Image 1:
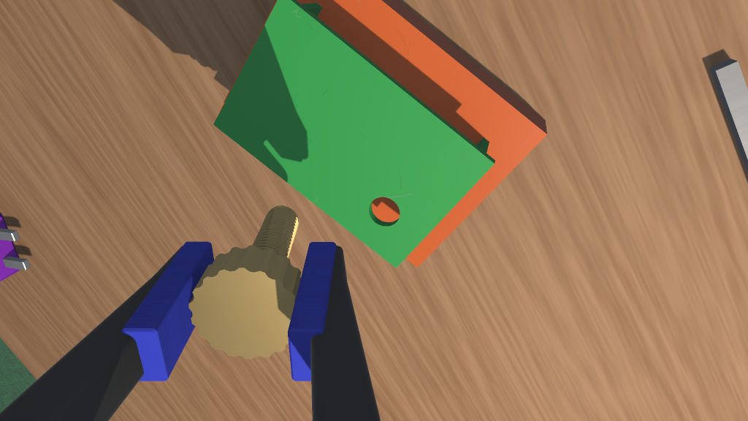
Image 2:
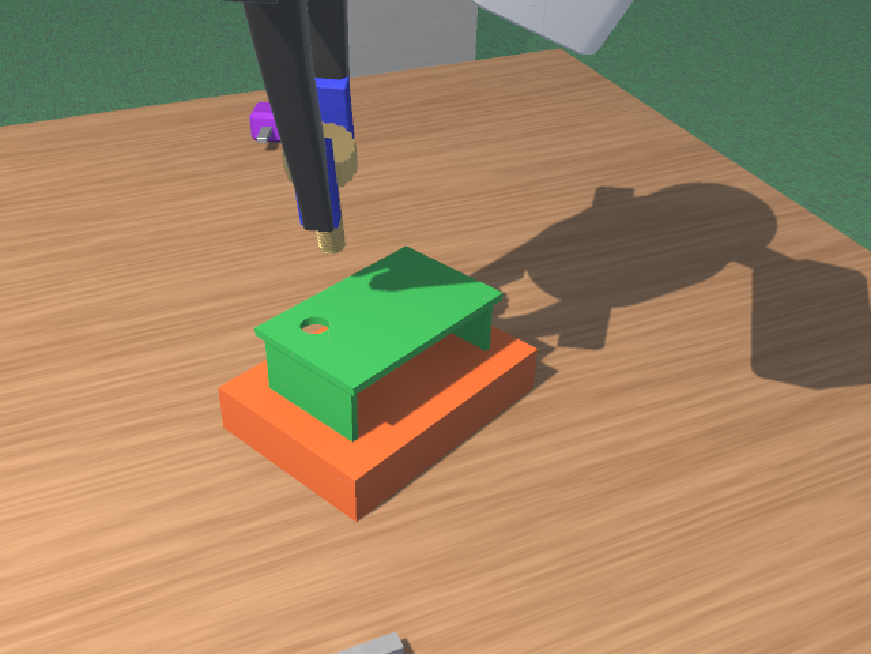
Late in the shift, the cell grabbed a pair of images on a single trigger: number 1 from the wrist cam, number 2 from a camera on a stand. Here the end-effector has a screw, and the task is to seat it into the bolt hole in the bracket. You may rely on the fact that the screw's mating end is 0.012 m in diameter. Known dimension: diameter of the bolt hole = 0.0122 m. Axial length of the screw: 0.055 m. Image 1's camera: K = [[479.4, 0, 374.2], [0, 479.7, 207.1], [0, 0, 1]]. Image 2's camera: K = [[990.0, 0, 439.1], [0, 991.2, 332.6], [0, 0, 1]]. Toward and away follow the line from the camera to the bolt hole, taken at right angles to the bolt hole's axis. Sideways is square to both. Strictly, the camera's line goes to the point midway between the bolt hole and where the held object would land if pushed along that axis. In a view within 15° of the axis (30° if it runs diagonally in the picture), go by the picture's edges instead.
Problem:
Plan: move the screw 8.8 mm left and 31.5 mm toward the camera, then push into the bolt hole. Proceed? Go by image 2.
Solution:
No. Swing the screw's tail end 3.8° right and 15.8° away from the camera, pivoting on its leading end. Then make that move, and push it straight in.
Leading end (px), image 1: [282, 219]
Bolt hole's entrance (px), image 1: [384, 211]
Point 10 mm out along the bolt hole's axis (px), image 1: [377, 223]
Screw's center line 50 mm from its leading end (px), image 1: [250, 303]
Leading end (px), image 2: [331, 245]
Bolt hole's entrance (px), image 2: [314, 325]
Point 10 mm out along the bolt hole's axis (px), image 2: [313, 305]
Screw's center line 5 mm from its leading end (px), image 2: [330, 236]
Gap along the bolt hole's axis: 19.5 mm
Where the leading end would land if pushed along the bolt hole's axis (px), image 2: [333, 283]
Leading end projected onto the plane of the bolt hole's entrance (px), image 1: [304, 198]
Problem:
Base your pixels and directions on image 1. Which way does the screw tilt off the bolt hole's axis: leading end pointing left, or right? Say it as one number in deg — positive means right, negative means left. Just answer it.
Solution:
-13.0
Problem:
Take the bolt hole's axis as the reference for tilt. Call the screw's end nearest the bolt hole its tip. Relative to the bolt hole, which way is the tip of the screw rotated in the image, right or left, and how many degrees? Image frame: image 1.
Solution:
Left, 13.0 degrees
